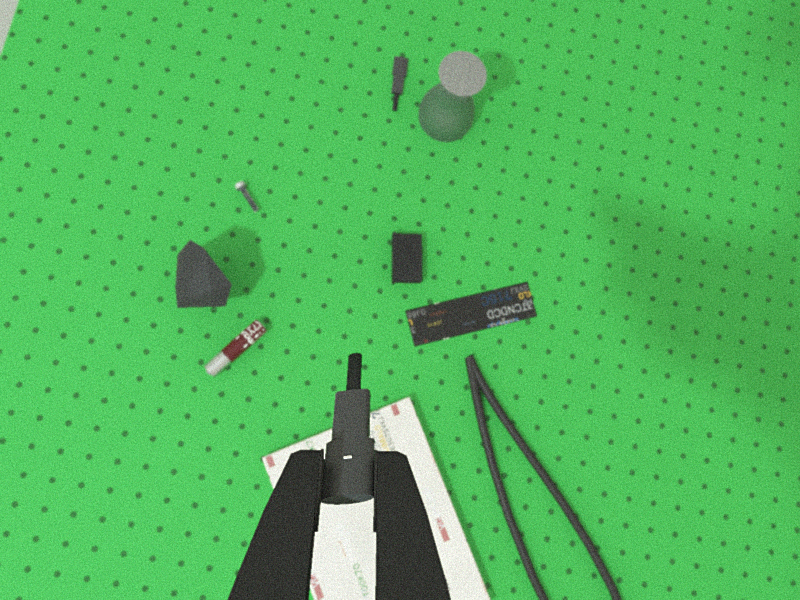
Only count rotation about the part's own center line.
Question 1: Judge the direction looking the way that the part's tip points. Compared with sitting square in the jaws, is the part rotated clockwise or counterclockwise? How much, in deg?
counterclockwise, 10.2°

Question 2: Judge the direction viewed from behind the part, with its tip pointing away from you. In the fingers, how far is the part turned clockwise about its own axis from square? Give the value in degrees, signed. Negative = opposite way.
-10.2

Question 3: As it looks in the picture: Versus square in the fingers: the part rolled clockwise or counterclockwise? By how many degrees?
counterclockwise, 10.2°
